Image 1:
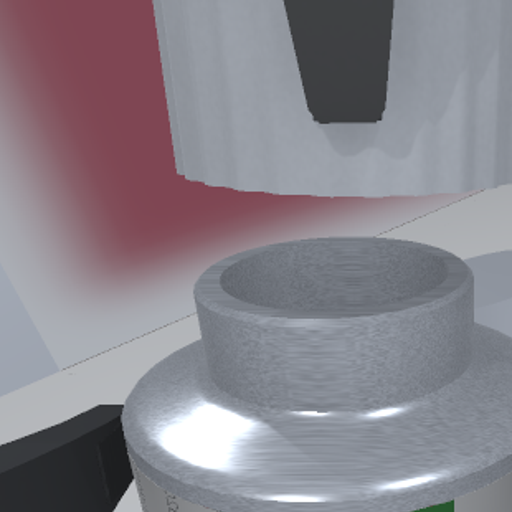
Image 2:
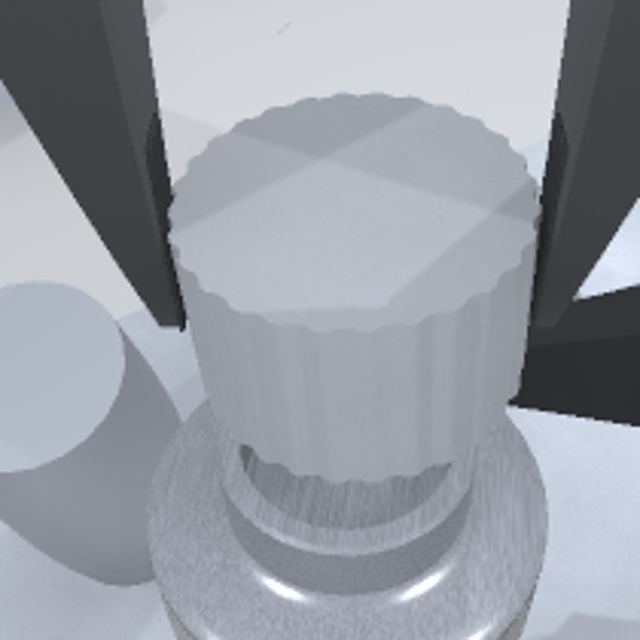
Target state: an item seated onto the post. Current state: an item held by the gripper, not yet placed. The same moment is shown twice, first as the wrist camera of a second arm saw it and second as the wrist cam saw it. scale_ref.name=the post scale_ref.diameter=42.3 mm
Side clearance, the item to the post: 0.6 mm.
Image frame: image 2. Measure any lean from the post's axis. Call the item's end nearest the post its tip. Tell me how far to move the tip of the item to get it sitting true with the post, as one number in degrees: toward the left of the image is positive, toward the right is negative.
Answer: 2°

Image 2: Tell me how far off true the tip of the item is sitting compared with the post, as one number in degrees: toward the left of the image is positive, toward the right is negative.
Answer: -2°

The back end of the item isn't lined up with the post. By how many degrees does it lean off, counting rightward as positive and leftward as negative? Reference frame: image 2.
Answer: -2°

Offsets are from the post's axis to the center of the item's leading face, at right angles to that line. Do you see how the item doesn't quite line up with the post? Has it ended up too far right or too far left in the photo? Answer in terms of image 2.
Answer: It's ended up too far right.

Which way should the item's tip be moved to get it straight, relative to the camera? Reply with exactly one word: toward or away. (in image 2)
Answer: away

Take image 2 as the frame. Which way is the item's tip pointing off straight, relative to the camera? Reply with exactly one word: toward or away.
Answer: toward

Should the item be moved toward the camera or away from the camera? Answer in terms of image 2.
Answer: toward the camera
